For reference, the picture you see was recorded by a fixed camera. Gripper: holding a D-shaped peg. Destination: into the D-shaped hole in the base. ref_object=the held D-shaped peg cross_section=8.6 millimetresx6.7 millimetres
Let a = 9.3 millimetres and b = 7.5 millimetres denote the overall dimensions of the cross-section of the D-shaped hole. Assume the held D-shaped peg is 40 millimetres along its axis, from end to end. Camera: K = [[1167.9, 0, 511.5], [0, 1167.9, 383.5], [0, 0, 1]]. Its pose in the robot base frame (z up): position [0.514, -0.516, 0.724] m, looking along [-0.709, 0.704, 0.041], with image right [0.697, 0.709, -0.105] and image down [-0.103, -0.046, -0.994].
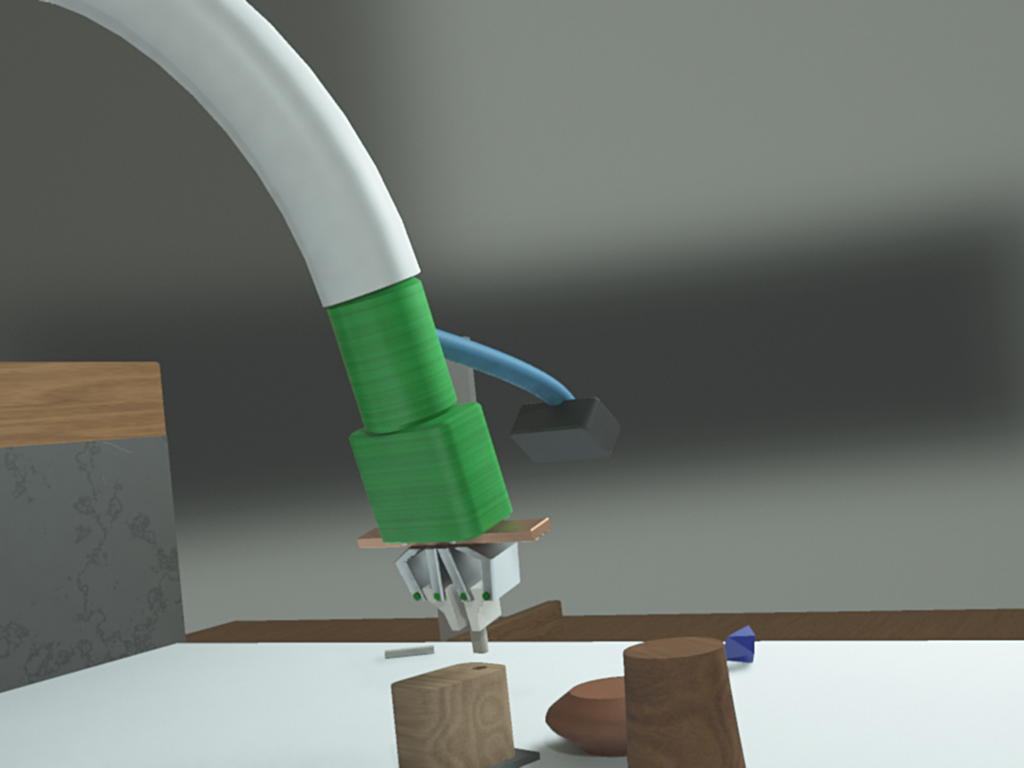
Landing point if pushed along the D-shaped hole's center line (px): (482, 666)
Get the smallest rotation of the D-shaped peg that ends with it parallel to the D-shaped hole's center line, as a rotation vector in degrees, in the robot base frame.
[-4, -1, 0]
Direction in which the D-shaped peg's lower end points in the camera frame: [0.14, 0.99, 0.02]
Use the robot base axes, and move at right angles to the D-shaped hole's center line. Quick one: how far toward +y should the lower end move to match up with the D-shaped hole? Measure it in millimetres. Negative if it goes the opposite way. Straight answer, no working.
-4
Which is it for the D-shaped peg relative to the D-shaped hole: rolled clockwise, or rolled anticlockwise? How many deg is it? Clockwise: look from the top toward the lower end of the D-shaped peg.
Hard to tell from this view: somewhere between 11.0 degrees clockwise and 18.0 degrees anticlockwise. A closer look or another angle would help.
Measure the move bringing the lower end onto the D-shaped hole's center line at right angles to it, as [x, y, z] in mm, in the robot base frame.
[0.0, -3.5, 0.0]
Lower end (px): (481, 652)
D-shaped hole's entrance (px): (477, 668)
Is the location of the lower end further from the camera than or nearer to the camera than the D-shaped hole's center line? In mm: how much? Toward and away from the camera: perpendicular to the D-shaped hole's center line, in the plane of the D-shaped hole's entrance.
Hard to tell from this view: probably between 0 mm and 11 mm further. I'd look again from closer, or from another side.
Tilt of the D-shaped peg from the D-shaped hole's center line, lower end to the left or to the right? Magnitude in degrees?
Right, 2.2 degrees
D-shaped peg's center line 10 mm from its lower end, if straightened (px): (479, 633)
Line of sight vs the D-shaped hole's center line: 78.9 degrees
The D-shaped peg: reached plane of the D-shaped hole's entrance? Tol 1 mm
No
